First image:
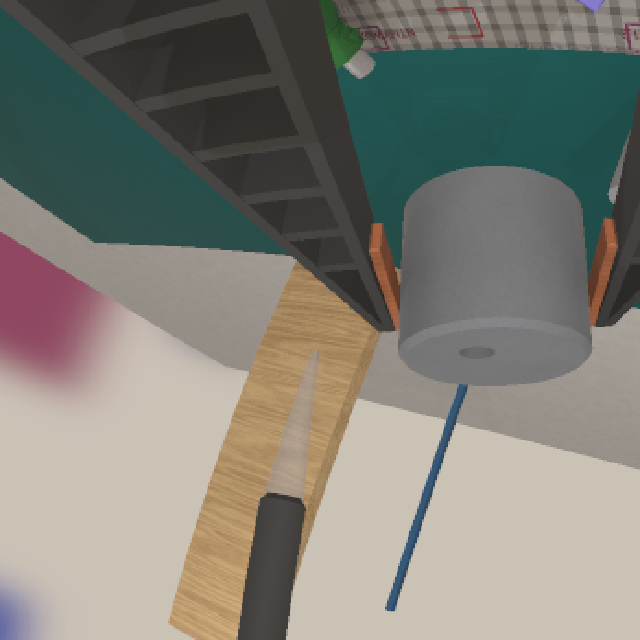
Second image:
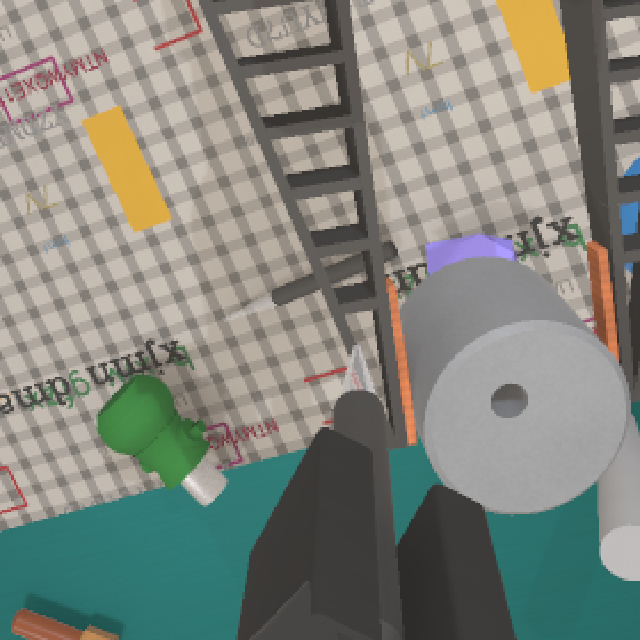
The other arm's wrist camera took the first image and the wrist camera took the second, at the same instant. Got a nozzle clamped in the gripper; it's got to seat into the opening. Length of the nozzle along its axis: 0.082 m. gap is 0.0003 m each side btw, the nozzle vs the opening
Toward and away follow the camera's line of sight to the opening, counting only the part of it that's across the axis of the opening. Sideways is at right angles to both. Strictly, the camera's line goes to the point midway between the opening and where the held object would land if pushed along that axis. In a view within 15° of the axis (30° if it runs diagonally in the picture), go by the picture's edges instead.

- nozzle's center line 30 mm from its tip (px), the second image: [359, 424]
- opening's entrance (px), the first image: [477, 352]
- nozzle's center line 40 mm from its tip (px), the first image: [268, 588]
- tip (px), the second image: [356, 348]
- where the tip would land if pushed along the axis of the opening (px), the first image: [317, 323]
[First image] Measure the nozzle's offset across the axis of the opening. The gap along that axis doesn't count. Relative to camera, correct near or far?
Far
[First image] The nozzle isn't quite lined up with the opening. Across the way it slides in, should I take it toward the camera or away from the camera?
away
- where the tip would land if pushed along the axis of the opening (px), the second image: [352, 335]
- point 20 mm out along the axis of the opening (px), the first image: [478, 453]
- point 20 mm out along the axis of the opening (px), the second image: [546, 459]
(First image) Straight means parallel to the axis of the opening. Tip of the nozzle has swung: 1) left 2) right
2
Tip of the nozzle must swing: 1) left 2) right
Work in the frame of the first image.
1
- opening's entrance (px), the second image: [509, 401]
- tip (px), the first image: [315, 351]
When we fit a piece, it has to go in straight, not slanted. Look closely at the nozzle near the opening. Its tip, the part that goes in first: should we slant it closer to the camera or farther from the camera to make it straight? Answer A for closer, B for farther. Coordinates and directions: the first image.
A
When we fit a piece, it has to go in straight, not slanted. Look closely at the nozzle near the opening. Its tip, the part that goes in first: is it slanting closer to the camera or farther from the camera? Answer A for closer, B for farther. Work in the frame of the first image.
B
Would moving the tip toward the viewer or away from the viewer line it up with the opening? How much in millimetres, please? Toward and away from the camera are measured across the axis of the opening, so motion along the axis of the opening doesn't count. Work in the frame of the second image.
away, 25.9 mm
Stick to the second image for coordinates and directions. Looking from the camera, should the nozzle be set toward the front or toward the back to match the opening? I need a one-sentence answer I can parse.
It should be set toward the back.
